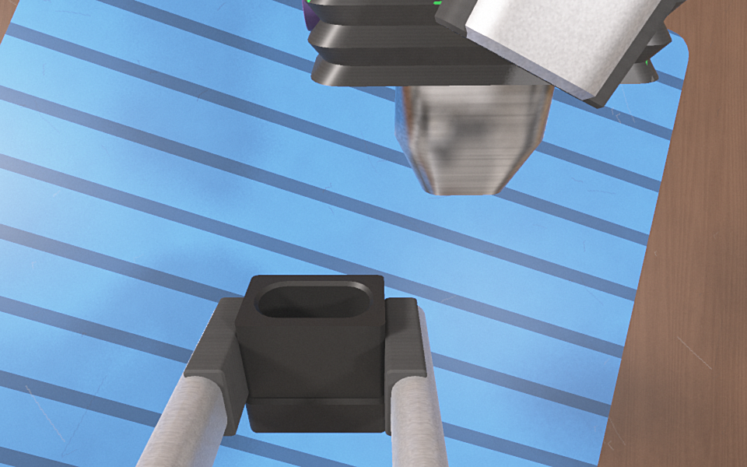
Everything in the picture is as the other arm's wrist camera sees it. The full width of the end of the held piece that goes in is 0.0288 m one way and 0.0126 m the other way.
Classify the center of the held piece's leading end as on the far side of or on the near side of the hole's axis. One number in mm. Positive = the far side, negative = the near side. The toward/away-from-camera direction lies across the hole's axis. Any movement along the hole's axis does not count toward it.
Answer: -7.3
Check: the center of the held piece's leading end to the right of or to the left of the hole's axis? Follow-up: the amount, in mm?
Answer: right, 34.4 mm
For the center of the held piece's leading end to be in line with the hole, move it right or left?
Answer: left
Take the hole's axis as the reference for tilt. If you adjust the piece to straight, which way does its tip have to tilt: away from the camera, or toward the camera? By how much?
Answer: Toward the camera, 5.2 degrees
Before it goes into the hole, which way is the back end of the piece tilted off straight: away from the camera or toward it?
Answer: The back end is tilted 5.2° toward the camera.
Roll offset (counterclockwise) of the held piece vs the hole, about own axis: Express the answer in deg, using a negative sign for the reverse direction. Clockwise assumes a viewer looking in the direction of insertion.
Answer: +0.9
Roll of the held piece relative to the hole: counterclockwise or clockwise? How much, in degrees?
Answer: counterclockwise, 0.9°
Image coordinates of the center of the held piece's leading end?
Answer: (461, 186)
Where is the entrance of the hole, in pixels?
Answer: (314, 298)
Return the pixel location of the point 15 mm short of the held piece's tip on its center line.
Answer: (470, 117)
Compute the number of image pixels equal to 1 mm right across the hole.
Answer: 3.8
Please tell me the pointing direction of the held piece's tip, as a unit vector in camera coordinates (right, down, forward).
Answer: [0.00, 0.81, 0.59]
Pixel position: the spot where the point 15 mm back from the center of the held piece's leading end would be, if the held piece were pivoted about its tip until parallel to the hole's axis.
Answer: (469, 115)
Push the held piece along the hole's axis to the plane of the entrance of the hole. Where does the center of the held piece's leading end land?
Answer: (447, 318)
